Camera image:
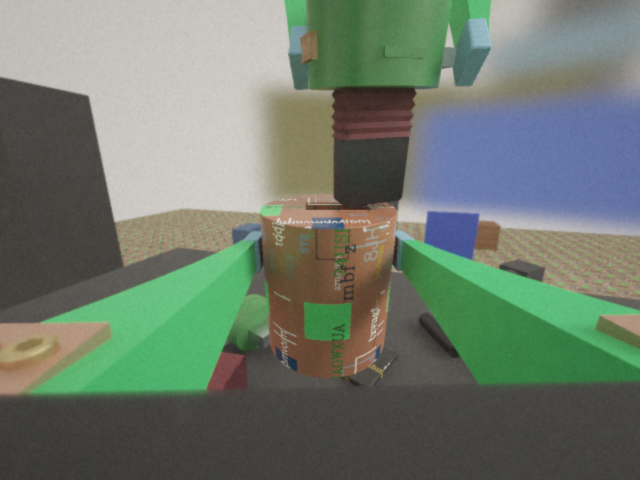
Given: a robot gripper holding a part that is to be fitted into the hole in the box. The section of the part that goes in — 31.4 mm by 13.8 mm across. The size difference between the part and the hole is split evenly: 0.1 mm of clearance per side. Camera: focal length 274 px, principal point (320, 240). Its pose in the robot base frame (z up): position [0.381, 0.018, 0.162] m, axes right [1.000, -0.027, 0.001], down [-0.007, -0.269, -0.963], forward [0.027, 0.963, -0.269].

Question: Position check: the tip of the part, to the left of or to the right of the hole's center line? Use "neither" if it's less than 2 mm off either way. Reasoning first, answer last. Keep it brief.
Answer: Tip at (367, 200), hole at (338, 206)
Gap along the axis ≈ 2.8 mm
Pushed straight in, it lands at (366, 205)
Its miss has a component of 28.0 px to the right
Scale that way ≈ 1.98 px/mm
Offset = 28.0 / 1.98 = 14.1 mm
=> Right
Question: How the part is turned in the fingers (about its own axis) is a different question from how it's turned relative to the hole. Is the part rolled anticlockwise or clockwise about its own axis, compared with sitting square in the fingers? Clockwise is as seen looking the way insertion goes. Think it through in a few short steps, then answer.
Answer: Across its tip, its midline runs from (340, 203) to (392, 196)
Square in the fingers, that would run from (337, 199) to (397, 200)
So it's rolled about 25° anticlockwise
=> Anticlockwise
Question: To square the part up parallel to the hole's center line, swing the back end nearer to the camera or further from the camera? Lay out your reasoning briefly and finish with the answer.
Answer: If it were straight, the part would be seen about 78° from end-on
It's seen about 72° from end-on
Its back end leans 78 - 72 = 6° nearer to the camera, so its tip points further from the camera
=> Further
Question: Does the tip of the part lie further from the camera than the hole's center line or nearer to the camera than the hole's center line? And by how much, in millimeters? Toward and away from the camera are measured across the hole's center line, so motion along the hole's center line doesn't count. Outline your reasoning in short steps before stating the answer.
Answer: Tip at (367, 200), hole at (338, 206)
Gap along the axis ≈ 2.8 mm
Pushed straight in, it lands at (366, 205)
Its miss has a component of 1.4 px further from the camera
Scale that way ≈ 0.46 px/mm
Offset = 1.4 / 0.46 = 3.0 mm
=> Further, 3.0 mm
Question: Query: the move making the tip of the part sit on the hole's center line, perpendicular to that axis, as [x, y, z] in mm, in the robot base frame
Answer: [-14.4, -0.9, -0.1]
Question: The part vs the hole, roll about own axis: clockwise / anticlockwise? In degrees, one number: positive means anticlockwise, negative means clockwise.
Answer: 18
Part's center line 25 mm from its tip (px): (370, 148)
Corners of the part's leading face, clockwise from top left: (334, 199), (385, 193), (400, 200), (345, 207)
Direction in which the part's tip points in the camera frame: [0.01, 0.90, 0.44]
